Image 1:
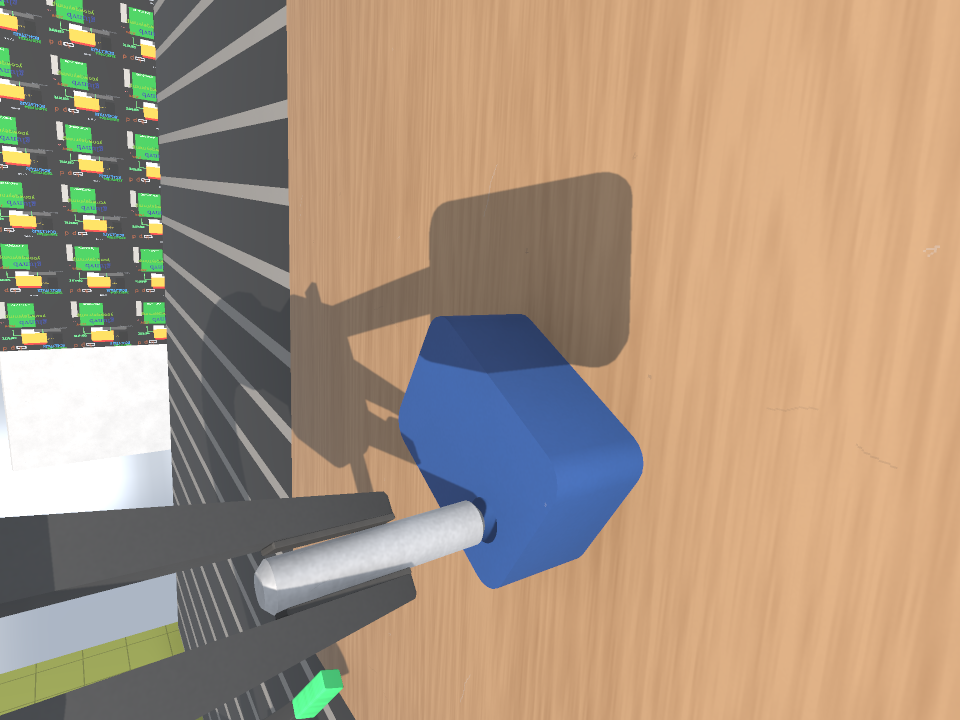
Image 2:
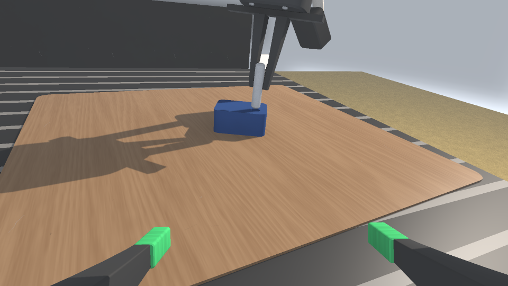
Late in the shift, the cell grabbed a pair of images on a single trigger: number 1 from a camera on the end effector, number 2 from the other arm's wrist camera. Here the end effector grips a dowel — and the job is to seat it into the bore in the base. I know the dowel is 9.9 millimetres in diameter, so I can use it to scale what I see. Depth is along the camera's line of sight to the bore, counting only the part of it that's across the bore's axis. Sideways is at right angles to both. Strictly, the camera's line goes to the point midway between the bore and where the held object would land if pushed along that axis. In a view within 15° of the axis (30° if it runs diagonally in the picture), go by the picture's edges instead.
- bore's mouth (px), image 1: [483, 520]
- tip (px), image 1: [476, 520]
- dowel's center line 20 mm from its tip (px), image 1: [397, 546]
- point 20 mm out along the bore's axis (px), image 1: [405, 542]
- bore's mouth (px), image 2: [255, 110]
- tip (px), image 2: [255, 107]
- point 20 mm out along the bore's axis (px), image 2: [256, 91]
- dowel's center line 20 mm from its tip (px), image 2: [257, 89]
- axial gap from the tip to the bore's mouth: 0.002 m
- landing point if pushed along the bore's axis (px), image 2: [255, 109]
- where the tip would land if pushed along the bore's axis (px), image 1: [484, 518]
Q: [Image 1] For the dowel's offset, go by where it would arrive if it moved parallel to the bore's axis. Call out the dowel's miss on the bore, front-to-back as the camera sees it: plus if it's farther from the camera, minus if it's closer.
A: -1 mm
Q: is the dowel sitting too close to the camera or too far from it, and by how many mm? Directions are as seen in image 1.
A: too close to the camera, 1 mm
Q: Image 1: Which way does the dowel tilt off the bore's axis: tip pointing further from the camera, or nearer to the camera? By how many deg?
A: 0 degrees
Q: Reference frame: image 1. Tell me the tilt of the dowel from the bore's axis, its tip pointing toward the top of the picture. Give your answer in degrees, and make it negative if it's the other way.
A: 2
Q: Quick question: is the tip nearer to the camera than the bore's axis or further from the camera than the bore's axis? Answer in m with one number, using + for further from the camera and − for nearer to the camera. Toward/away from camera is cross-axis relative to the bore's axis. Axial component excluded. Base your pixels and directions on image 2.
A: 0.001
